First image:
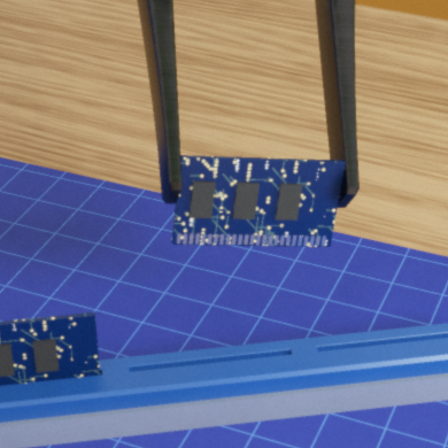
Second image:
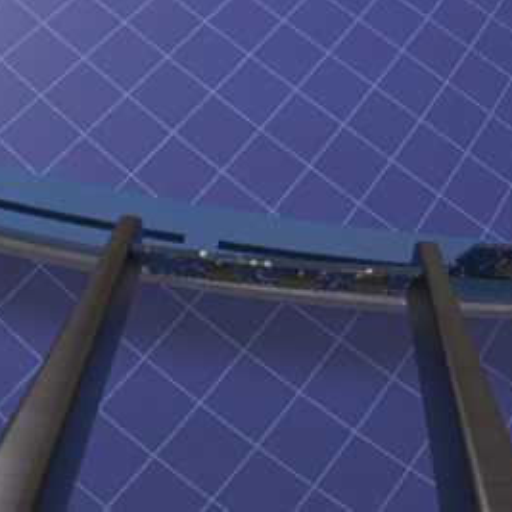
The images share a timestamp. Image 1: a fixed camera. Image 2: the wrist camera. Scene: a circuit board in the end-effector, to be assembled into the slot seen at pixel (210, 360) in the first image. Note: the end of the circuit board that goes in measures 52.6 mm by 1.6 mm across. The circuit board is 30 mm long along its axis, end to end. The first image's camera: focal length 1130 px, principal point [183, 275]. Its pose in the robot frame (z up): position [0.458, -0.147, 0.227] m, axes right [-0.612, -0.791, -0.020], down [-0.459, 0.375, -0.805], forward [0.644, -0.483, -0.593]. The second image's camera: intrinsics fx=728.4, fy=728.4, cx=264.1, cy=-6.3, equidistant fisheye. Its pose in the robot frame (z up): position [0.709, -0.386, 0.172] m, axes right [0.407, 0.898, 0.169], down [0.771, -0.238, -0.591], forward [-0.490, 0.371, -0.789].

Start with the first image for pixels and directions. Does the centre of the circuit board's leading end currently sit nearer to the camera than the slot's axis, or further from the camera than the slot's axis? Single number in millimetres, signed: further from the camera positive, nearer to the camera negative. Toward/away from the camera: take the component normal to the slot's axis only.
20.1
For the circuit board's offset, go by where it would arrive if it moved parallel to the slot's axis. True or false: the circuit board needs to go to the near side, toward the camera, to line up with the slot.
True
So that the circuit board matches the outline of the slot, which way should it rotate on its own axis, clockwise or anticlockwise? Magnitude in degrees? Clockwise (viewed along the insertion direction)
1° clockwise
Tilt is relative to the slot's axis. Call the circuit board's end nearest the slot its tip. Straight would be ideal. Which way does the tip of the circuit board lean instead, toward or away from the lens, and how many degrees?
Toward the lens, 9°
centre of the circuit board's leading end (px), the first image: [251, 244]
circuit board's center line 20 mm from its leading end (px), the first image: [259, 188]
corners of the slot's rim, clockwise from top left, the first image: [128, 366], [290, 349], [291, 353], [129, 371]
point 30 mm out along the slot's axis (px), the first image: [210, 286]
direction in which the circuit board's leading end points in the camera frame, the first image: [-0.10, 0.88, 0.47]
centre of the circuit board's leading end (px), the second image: [272, 284]
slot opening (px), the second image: [317, 258]
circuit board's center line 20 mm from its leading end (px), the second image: [275, 270]
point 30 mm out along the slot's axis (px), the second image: [347, 222]
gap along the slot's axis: 32.0 mm
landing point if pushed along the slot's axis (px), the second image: [250, 313]
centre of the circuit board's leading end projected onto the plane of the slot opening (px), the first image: [250, 322]
